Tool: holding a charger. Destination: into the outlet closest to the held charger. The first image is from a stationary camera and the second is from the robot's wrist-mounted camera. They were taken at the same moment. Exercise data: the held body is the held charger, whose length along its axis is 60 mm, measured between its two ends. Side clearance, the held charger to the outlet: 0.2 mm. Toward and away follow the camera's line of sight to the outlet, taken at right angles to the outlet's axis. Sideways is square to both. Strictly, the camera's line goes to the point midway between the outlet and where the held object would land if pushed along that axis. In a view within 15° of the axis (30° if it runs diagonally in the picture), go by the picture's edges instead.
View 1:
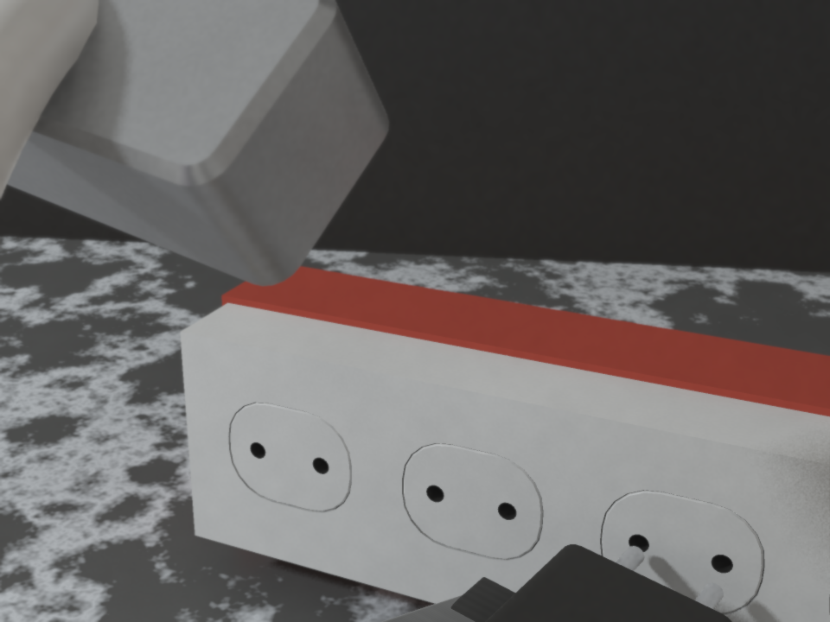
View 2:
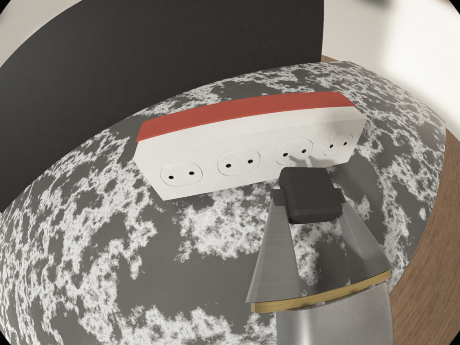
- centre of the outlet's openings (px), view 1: (679, 553)
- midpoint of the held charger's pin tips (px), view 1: (674, 572)
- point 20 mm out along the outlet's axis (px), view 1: (660, 602)
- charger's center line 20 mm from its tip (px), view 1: (640, 613)
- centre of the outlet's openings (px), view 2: (294, 152)
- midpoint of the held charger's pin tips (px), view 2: (297, 158)
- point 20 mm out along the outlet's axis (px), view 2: (304, 169)
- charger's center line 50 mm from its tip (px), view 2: (313, 206)
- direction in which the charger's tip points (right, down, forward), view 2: [0.01, -0.73, 0.68]
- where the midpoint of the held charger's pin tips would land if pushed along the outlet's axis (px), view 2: (294, 154)
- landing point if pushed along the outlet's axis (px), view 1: (679, 559)
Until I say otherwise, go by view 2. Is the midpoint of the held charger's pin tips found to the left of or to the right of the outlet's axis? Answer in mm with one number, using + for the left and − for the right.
0.7
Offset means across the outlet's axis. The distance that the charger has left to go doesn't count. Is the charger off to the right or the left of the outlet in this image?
The left
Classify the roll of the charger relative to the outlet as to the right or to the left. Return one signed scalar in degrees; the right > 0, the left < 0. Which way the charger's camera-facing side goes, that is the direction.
7.1
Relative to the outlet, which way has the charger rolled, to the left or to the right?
right
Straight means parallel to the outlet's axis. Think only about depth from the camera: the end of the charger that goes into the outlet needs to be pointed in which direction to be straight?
Toward the camera
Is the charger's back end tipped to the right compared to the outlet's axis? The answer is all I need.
no
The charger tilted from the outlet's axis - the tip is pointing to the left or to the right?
right
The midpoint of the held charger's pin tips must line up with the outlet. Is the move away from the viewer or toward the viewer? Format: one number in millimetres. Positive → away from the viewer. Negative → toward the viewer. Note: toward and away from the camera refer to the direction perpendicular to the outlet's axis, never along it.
-1.5
